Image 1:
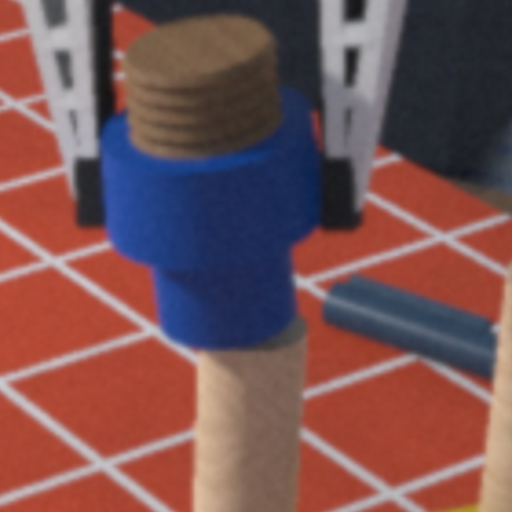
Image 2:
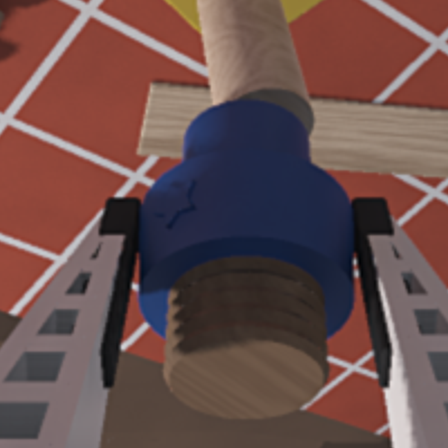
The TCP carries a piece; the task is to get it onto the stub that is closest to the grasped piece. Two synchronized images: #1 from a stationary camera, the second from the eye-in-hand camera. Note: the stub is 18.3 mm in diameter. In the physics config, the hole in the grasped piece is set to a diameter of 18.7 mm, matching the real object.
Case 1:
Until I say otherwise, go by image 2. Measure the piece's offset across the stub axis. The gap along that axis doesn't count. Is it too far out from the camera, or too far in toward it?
Too far out from the camera, 1.5 mm.
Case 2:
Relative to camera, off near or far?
Far
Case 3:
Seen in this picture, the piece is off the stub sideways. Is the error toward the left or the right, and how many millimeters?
Toward the left, 4.3 mm
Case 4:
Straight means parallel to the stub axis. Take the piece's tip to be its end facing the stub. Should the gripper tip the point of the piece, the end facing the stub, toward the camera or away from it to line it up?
Away from it
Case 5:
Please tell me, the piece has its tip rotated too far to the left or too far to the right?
Too far to the right.
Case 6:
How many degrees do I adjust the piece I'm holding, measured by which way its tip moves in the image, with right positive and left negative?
-8°
